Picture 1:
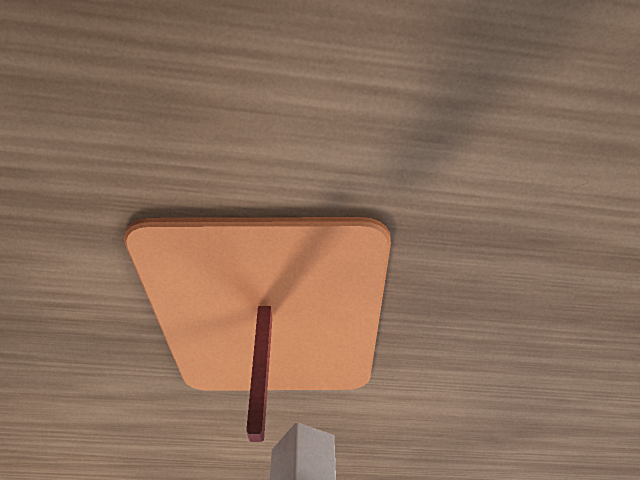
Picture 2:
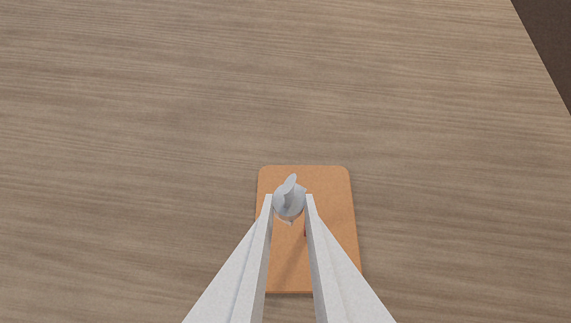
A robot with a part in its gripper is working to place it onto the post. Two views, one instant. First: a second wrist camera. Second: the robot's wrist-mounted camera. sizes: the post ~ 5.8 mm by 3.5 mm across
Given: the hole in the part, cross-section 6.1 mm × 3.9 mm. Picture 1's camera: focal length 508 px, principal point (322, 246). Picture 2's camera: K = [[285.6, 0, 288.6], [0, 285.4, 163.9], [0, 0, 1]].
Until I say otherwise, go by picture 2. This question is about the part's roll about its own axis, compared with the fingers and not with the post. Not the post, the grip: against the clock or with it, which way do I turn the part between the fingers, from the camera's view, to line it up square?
against
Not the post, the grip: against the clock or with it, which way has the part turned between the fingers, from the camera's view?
with
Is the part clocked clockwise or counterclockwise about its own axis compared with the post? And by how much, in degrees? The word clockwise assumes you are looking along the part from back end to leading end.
30° clockwise
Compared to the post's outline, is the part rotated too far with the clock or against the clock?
with
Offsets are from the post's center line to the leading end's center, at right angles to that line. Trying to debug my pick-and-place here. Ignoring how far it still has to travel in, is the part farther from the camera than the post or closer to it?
Closer
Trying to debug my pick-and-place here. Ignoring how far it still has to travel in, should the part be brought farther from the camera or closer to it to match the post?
Farther
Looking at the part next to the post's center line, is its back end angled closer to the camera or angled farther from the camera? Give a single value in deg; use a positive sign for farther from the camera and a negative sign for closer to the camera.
-13
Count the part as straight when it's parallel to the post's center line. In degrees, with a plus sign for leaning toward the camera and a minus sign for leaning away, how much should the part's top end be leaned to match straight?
-13°
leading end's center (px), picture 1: (302, 442)
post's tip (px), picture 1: (255, 437)
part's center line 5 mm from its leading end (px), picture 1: (302, 462)
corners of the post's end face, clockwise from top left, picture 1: (248, 433), (259, 433), (261, 441), (250, 441)
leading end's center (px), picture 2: (289, 211)
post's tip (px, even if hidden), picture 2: (310, 208)
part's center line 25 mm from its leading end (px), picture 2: (289, 200)
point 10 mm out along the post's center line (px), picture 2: (312, 200)
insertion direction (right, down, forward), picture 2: [-0.01, 0.54, 0.84]
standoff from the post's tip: 1.8 mm
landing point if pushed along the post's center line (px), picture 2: (289, 212)
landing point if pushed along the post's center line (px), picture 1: (302, 434)
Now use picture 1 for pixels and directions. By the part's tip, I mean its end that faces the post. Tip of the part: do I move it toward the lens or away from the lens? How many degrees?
Toward the lens, 13°
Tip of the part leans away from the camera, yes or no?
Yes
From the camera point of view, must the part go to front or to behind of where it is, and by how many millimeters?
To behind, 2.9 mm
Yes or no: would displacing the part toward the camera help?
No
